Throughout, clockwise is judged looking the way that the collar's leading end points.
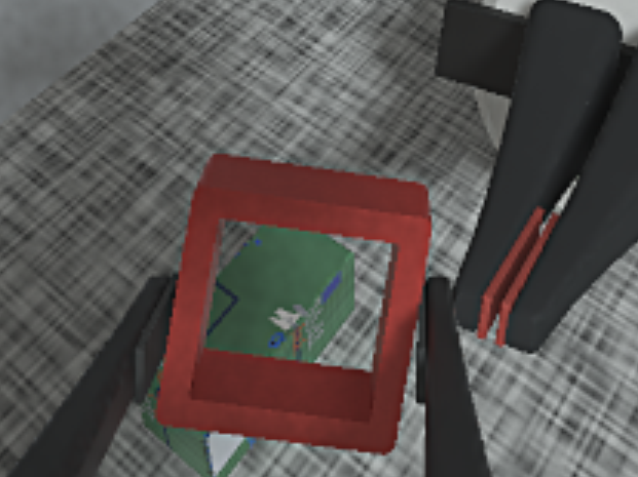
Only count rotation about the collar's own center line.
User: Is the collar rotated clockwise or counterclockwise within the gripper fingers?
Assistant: Clockwise
